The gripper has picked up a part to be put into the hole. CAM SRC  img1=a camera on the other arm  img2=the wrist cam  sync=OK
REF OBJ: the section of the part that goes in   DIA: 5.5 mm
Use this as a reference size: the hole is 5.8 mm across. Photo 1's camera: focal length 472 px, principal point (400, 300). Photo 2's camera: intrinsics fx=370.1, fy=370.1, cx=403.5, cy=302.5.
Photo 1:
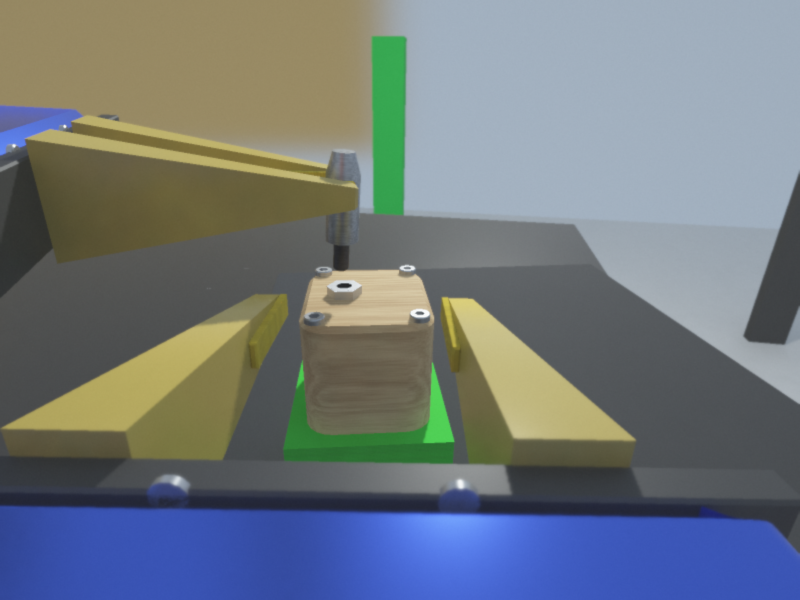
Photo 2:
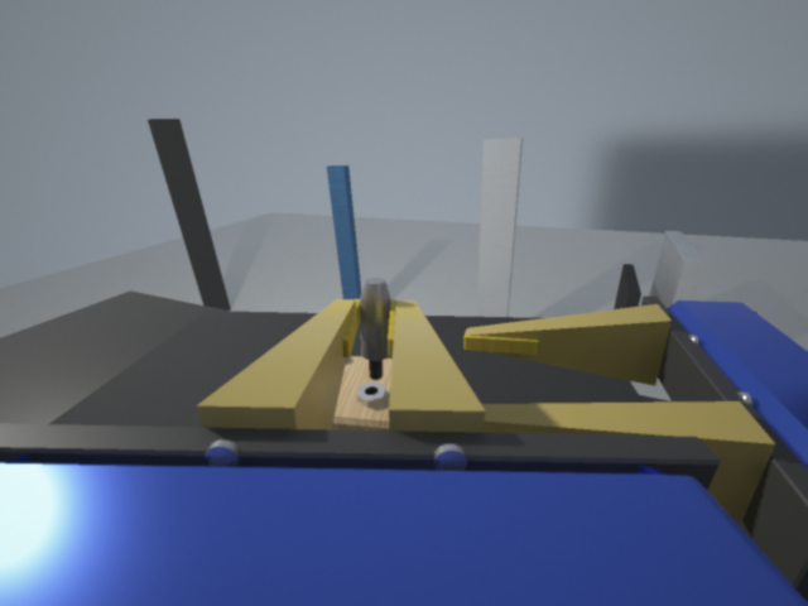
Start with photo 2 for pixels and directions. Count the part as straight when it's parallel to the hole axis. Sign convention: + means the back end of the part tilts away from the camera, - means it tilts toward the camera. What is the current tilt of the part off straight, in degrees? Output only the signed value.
+2
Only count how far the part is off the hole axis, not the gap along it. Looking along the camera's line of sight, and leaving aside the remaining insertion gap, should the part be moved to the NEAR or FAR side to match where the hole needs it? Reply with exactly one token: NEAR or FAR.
FAR
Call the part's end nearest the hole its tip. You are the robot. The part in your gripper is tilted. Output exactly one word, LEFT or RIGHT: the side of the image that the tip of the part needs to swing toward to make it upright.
RIGHT
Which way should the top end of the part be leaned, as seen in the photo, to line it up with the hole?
Left
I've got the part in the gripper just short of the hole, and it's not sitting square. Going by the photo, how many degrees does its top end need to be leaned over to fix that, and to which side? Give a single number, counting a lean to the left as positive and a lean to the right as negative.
4°
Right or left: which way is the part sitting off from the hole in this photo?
right
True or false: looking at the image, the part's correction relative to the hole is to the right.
False
